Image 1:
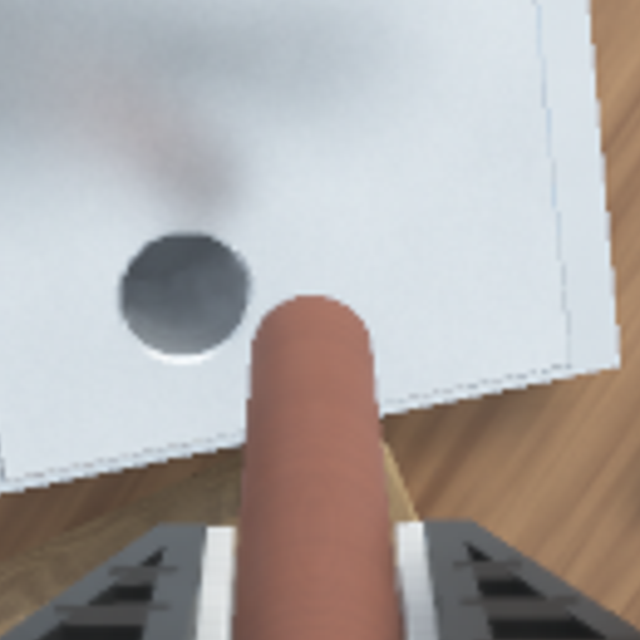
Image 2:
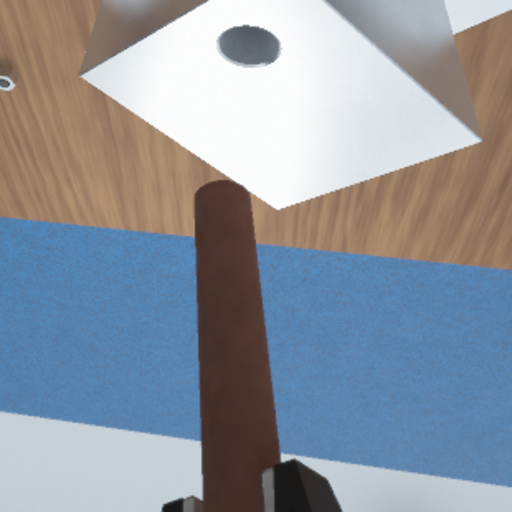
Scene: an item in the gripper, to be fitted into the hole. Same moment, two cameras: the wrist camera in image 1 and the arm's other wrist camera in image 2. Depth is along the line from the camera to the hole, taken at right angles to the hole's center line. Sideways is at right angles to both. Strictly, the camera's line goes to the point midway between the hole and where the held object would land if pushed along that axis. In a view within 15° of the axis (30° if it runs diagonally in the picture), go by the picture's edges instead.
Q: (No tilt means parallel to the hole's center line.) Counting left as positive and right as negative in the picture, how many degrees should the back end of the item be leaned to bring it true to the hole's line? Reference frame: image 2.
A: 8°
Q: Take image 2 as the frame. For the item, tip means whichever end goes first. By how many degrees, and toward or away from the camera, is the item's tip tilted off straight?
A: 9 degrees, away from the camera.
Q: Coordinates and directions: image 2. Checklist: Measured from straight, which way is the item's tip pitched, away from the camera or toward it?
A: The tip is pitched 9° away from the camera.
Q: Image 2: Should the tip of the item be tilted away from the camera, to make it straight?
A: No
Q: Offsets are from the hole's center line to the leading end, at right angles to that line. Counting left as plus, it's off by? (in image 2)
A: 3.3 mm
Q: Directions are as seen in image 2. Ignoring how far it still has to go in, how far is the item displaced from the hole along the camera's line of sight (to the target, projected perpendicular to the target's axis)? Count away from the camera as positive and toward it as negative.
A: +7.2 mm
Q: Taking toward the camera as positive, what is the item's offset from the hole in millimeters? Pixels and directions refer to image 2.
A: -7.2 mm
